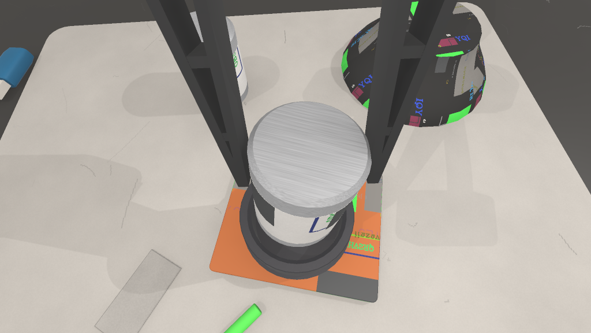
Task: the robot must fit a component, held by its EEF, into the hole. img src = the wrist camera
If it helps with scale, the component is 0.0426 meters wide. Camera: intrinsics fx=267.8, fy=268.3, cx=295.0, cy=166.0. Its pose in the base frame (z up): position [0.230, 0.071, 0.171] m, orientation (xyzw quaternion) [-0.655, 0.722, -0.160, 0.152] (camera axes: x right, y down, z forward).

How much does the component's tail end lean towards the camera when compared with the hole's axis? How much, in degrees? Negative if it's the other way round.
-4

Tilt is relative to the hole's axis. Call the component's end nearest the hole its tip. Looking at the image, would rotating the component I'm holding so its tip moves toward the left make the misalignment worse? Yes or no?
Yes

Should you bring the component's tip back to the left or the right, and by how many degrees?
The right, 5°

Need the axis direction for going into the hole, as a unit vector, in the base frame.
[0.00, 0.00, -1.00]

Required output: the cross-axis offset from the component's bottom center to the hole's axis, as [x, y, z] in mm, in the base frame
[0.0, 0.0, 0.0]

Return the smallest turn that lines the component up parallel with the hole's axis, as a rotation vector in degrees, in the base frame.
[-6, -3, 0]
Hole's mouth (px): [296, 211]
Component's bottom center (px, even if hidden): [296, 205]
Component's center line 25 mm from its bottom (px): [301, 185]
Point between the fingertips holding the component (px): [307, 173]
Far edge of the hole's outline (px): [296, 169]
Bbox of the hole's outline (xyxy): [251, 169, 342, 259]
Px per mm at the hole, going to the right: 1.8
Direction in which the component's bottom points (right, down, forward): [-0.08, 0.49, 0.87]
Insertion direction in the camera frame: [0.01, 0.43, 0.90]
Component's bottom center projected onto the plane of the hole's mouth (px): [296, 211]
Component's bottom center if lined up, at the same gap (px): [296, 205]
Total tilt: 6°
